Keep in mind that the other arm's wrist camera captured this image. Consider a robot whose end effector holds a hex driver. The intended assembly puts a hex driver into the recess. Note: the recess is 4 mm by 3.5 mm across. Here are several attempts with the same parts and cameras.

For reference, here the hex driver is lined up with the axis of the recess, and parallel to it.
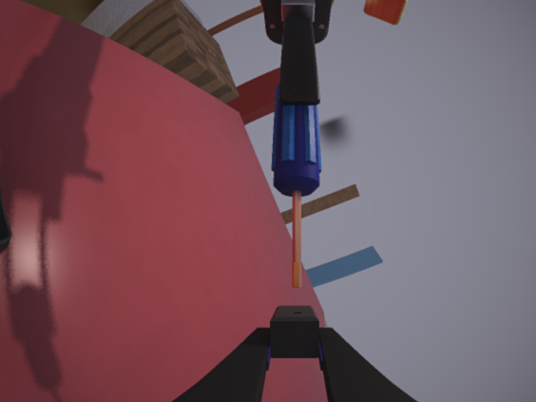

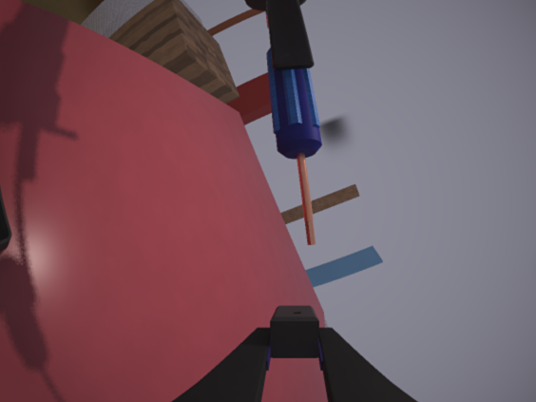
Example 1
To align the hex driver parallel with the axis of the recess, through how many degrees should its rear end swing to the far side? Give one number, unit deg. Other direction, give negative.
9.9
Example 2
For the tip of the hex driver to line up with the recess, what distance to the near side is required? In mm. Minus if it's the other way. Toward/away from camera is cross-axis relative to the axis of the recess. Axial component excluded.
3.7
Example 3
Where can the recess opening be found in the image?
(296, 312)
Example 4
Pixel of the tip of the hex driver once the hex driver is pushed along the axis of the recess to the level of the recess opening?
(312, 310)
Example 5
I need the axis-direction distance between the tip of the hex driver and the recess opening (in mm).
27.8 mm

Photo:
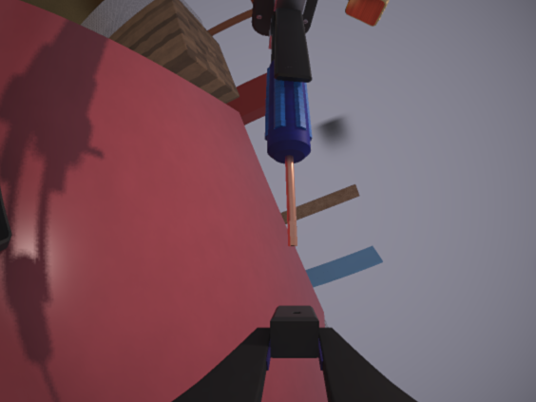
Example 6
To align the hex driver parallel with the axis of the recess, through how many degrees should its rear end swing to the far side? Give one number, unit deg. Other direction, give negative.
-0.3
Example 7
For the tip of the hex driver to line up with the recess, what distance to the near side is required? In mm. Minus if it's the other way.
-0.9
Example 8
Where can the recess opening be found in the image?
(296, 312)
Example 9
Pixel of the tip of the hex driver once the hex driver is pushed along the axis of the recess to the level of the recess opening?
(292, 313)
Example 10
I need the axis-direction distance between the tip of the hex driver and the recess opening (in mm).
26.7 mm

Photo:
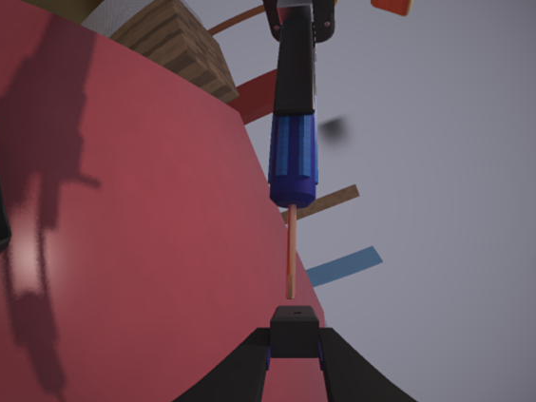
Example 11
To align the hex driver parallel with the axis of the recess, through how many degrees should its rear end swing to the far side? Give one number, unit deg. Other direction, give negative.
2.0
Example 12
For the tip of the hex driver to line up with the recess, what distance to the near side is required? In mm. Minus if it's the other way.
3.9
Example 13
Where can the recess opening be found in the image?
(296, 312)
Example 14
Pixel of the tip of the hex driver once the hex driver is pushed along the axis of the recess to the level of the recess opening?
(290, 310)
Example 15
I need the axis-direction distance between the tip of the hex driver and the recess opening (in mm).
5.2 mm

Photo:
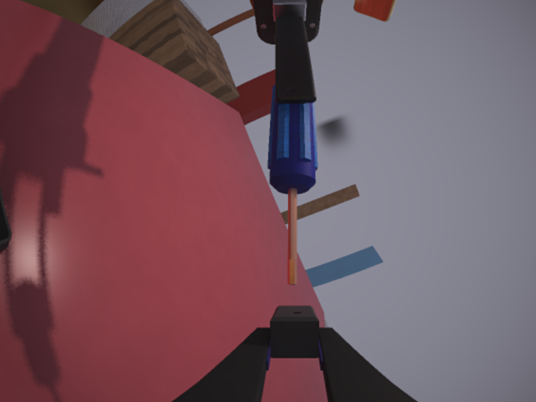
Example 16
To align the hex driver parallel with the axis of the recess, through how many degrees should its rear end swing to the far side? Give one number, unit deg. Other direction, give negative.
0.0
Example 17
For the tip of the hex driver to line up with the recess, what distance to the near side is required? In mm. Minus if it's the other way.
-0.1
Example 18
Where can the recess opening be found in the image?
(296, 312)
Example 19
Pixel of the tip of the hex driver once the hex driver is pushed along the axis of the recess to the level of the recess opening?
(292, 312)
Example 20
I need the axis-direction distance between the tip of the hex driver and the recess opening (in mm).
11.5 mm

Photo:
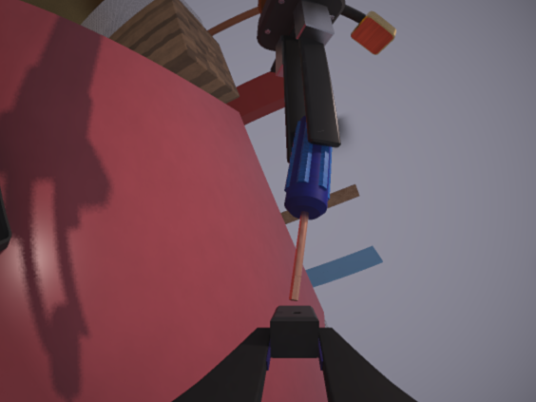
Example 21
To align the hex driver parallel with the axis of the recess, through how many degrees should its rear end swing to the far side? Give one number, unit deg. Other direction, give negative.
-14.2
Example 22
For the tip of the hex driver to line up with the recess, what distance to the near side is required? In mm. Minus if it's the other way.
-0.1
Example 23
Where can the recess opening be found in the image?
(296, 312)
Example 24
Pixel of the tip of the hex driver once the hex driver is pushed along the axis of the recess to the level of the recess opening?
(293, 312)
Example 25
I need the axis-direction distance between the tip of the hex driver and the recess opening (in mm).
5.0 mm

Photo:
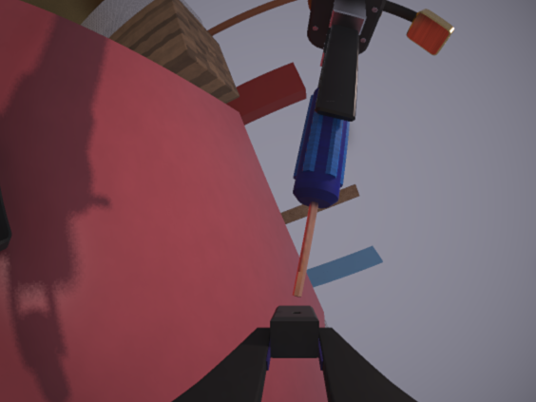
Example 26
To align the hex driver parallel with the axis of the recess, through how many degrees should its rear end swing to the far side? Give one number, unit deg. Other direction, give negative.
-0.4
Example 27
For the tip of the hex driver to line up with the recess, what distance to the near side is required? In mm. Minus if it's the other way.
1.3
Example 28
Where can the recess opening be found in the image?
(296, 312)
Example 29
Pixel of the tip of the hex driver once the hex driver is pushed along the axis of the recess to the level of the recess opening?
(296, 312)
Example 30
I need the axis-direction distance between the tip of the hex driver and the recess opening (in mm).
6.6 mm
